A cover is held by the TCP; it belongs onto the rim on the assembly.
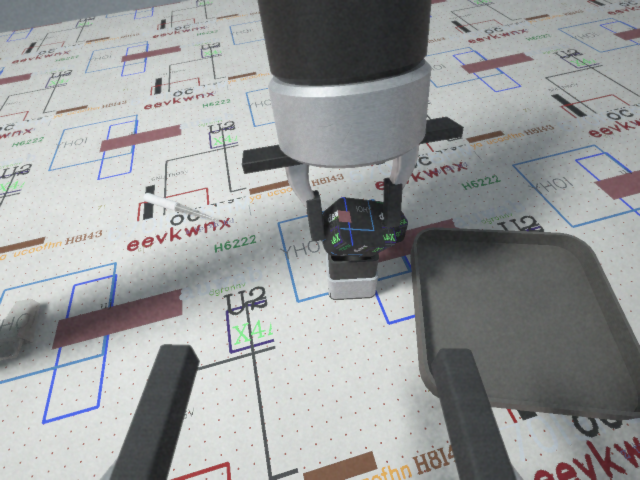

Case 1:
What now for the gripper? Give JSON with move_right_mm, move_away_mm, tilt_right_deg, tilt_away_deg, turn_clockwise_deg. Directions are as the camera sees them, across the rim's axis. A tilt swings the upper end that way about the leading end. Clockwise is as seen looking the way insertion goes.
{"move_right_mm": 3.2, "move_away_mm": 1.5, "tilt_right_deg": -32, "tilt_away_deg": 11, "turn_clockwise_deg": 10}

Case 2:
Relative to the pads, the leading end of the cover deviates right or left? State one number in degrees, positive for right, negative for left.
-28

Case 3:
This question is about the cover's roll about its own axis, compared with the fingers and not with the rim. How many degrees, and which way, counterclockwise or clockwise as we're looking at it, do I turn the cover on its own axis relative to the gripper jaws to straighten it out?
4 degrees counterclockwise

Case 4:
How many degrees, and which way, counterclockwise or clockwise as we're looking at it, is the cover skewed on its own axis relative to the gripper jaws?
4 degrees clockwise
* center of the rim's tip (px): x=352, y=247
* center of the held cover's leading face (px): x=348, y=234
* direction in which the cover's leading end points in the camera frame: [-0.45, 0.34, 0.82]
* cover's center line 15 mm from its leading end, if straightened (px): x=348, y=220
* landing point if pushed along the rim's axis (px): x=347, y=248
